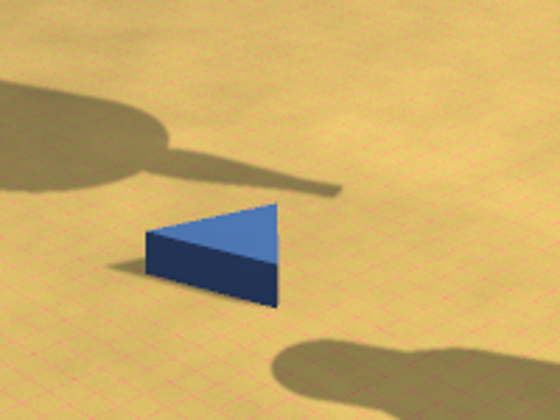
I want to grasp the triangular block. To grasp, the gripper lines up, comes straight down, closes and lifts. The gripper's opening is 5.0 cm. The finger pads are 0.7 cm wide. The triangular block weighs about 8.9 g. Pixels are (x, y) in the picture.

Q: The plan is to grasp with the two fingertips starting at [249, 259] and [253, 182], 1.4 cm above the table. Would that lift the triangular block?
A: No
